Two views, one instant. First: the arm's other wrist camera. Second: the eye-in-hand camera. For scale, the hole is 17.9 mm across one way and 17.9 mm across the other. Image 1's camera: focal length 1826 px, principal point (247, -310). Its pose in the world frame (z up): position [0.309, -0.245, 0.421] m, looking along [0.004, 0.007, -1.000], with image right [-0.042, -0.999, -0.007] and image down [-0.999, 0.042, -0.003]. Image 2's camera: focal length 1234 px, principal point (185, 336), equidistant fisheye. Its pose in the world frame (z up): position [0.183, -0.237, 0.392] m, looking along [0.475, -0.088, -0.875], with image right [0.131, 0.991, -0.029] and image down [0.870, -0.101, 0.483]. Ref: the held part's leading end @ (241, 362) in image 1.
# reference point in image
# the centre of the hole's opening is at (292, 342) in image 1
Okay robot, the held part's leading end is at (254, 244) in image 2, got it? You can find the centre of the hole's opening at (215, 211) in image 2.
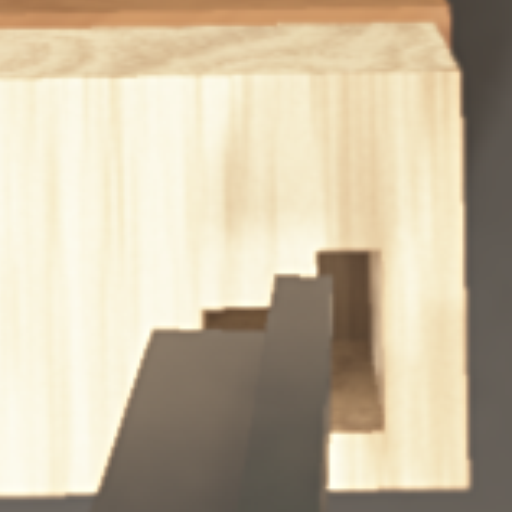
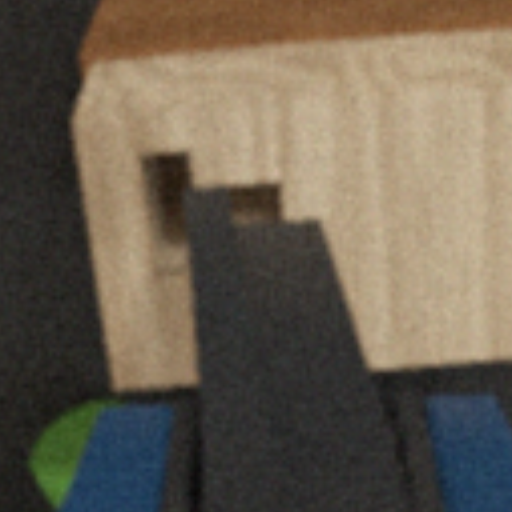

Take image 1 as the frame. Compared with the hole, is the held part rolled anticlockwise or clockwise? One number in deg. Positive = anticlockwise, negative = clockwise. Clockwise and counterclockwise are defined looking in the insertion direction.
-2

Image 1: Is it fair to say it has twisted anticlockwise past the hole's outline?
No

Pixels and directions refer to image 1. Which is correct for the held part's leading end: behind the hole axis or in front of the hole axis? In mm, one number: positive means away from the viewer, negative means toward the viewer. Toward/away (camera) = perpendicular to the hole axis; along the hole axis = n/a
-1

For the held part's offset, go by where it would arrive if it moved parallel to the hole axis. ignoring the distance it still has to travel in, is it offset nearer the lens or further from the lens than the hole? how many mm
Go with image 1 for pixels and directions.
nearer the lens, 1 mm

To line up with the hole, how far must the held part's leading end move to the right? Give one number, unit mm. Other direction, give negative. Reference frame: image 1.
5

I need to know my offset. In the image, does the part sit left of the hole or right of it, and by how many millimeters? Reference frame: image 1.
Left of it, 5 mm
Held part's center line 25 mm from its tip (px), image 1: (219, 479)
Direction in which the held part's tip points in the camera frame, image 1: [0.06, 0.00, 1.00]
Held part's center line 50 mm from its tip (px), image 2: (298, 471)
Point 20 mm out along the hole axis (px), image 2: (214, 277)
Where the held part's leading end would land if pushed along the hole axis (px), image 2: (253, 216)
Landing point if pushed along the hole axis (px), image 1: (241, 330)
